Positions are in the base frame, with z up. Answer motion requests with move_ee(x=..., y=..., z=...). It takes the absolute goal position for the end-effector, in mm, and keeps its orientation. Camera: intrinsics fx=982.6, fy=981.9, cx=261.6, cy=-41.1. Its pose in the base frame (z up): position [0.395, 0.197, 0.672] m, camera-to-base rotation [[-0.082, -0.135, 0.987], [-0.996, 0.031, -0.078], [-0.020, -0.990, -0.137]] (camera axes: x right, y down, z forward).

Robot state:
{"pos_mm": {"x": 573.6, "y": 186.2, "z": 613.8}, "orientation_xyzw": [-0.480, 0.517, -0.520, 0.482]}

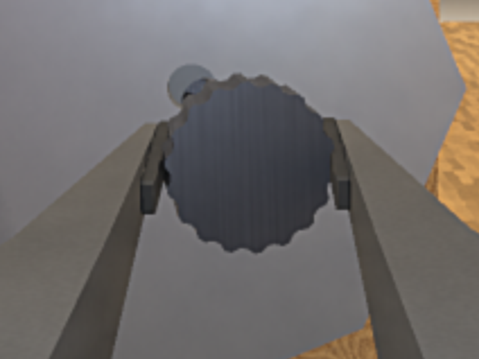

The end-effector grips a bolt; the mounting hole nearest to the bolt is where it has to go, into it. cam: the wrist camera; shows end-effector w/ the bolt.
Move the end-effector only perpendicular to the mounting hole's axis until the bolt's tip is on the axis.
move_ee(x=574.0, y=191.3, z=610.0)
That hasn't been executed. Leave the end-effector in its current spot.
move_ee(x=573.6, y=186.2, z=613.8)
